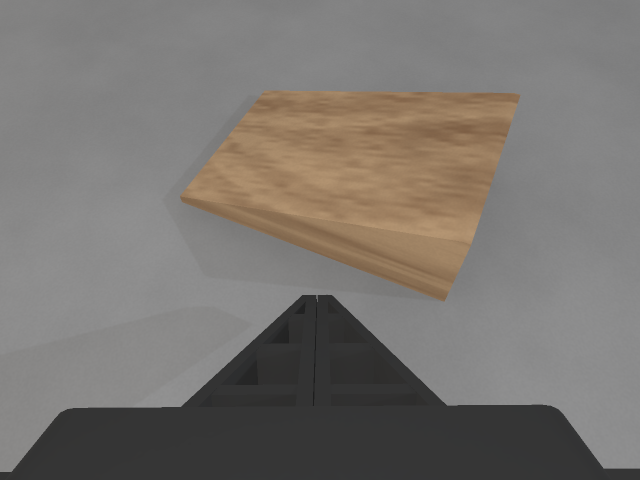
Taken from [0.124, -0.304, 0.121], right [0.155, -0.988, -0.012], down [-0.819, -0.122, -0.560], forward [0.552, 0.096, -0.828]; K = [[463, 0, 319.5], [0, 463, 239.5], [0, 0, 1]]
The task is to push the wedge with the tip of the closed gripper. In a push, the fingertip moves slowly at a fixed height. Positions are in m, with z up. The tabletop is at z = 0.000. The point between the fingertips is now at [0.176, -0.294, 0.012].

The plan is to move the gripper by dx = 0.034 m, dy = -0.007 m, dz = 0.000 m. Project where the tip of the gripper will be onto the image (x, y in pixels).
[358, 207]

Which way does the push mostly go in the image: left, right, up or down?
up

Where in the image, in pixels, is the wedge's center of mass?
[376, 173]

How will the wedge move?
It slides along with almost no turn.
